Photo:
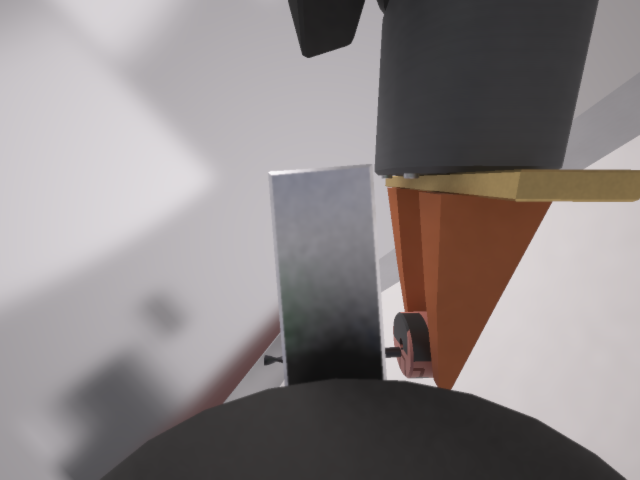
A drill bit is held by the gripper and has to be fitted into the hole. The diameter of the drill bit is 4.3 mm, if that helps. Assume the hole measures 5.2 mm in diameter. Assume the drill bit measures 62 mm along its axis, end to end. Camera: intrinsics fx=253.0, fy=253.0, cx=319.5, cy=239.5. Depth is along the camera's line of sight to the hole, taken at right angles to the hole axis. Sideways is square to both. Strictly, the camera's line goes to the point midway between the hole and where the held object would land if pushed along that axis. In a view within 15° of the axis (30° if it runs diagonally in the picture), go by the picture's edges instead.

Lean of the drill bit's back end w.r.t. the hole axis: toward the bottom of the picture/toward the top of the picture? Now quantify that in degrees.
Down, 2 degrees
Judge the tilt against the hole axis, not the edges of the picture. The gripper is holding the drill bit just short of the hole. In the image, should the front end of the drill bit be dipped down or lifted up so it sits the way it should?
down
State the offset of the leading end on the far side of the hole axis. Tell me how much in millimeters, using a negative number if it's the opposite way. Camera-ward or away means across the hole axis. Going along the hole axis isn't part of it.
-1
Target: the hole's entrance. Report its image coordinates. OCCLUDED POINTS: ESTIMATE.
[401, 344]
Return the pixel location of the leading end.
[400, 351]
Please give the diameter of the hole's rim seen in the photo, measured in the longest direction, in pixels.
12 px
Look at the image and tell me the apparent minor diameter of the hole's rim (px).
3 px
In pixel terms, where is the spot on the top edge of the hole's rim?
[400, 338]
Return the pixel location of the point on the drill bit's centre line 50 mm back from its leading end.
[290, 358]
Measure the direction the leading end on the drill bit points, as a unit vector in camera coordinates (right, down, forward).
[1.00, -0.07, -0.02]
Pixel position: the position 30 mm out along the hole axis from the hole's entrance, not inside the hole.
[336, 345]
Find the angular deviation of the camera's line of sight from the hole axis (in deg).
75 degrees
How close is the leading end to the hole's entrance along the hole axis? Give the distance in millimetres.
1 mm
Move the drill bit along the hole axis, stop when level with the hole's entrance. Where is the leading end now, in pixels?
[403, 351]
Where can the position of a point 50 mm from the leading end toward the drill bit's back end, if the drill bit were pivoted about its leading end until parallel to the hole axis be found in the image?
[289, 354]
